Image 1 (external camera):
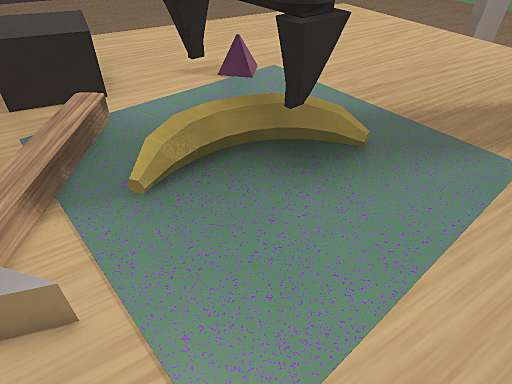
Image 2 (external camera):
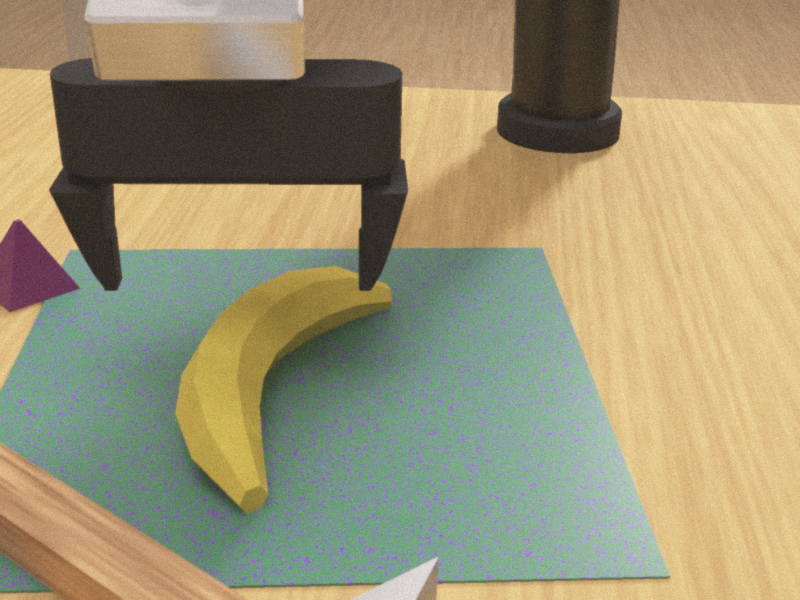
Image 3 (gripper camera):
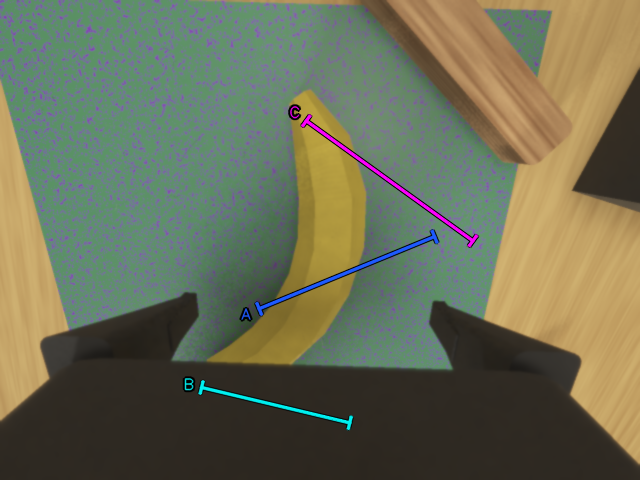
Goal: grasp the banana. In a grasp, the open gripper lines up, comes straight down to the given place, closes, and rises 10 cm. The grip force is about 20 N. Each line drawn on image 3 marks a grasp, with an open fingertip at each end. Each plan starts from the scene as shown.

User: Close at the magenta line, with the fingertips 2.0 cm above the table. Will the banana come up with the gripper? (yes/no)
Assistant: no

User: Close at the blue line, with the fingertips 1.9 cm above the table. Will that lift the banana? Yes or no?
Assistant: No
